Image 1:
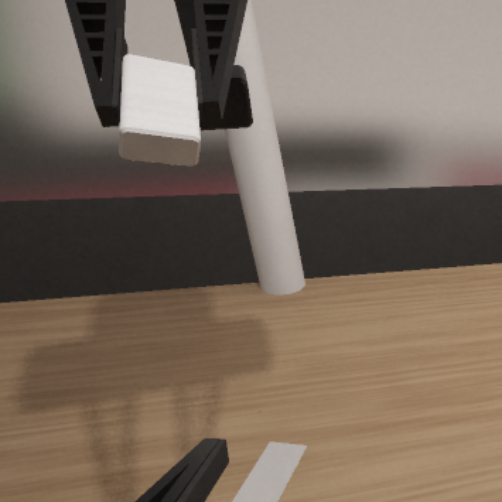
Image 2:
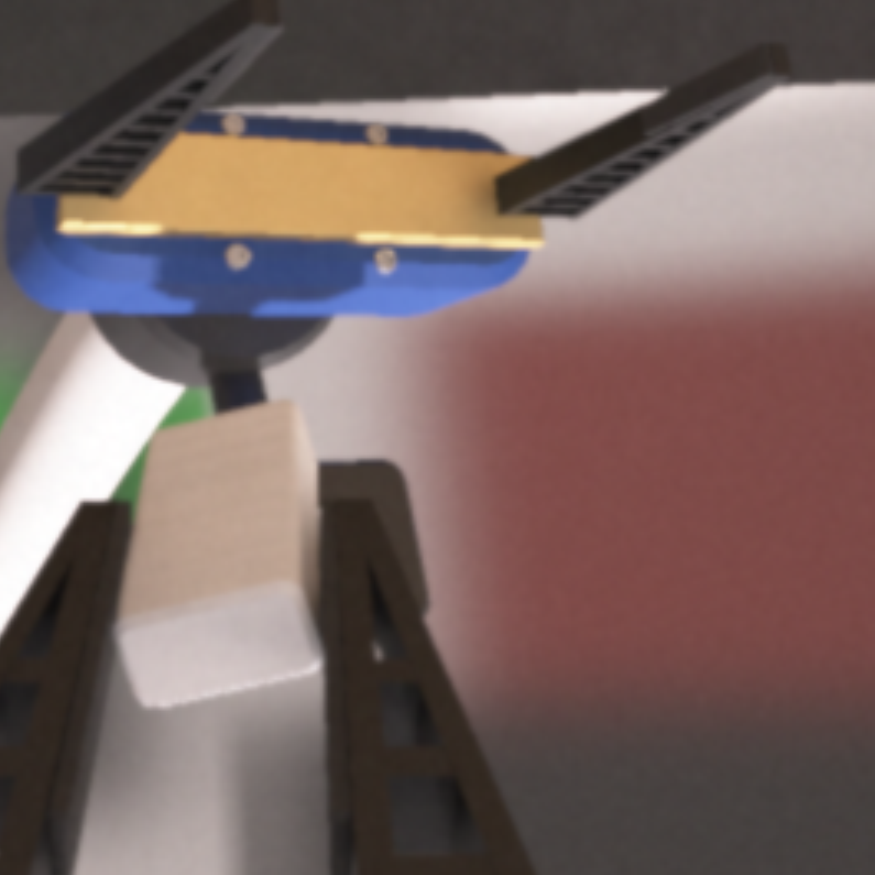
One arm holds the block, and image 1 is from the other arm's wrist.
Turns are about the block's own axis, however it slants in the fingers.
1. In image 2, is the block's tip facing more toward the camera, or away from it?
Away
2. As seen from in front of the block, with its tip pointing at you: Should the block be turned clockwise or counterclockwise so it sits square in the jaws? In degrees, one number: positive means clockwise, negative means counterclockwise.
-16
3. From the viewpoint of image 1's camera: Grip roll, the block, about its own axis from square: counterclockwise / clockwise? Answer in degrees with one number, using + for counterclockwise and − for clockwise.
-16
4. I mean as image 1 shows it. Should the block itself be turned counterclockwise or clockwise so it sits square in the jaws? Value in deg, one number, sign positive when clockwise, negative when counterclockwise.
-16
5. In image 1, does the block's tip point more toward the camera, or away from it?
Toward
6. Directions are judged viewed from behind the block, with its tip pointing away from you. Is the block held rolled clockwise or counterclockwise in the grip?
Counterclockwise
